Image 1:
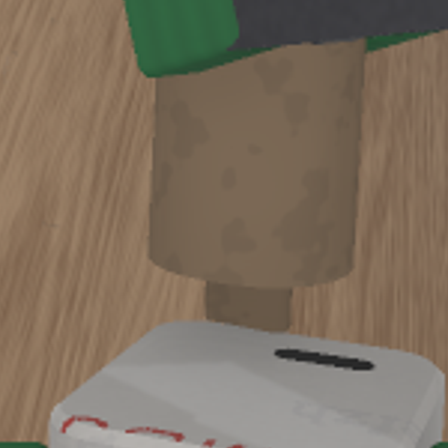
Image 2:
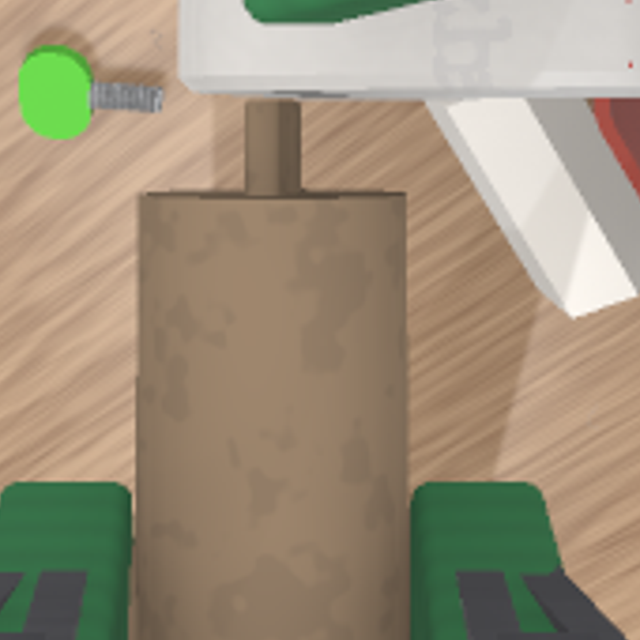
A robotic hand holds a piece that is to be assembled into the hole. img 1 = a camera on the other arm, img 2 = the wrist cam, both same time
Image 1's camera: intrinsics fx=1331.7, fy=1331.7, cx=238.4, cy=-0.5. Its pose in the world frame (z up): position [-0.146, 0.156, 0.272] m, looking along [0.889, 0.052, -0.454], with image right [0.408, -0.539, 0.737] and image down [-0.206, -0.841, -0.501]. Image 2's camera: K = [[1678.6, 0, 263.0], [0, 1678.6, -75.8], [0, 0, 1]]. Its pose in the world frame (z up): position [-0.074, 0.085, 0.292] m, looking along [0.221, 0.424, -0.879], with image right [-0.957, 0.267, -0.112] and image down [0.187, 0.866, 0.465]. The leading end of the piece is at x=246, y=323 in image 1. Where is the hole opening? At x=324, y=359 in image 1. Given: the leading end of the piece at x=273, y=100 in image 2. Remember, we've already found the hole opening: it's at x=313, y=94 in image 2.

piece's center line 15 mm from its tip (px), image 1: x=255, y=150
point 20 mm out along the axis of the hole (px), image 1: x=337, y=110
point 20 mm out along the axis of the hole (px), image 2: x=315, y=466
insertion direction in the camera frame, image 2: [0.00, -0.99, 0.12]
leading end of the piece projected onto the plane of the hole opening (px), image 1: x=246, y=325
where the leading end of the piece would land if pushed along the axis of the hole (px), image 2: x=273, y=98
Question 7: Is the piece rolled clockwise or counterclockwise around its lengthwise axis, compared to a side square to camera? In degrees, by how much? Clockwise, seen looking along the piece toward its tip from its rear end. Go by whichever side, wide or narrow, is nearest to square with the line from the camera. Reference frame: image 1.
23.6° clockwise
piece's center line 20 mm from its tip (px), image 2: x=274, y=437
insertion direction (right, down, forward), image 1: [-0.05, 1.00, 0.08]
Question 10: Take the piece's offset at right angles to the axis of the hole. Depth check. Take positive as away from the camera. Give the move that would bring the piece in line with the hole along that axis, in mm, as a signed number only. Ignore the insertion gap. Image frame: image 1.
-7.2
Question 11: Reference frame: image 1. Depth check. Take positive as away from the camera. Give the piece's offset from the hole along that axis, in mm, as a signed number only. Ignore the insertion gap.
+7.2
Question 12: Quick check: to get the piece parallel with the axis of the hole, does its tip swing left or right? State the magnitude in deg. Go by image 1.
0.0°
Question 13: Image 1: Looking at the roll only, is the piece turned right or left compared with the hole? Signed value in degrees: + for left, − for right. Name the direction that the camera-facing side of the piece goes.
7.1
